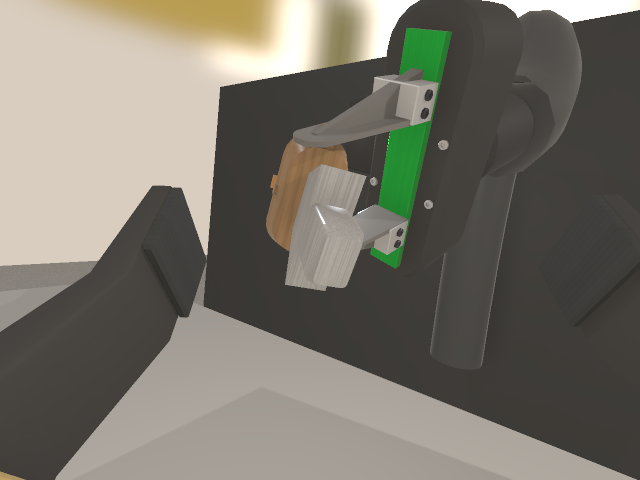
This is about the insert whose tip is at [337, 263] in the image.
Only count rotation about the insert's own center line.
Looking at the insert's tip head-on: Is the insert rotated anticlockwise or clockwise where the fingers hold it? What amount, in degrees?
clockwise, 16°
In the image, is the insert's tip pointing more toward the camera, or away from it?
toward
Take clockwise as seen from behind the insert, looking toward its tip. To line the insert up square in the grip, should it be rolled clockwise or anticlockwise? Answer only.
clockwise
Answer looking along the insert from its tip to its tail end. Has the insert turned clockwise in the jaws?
yes
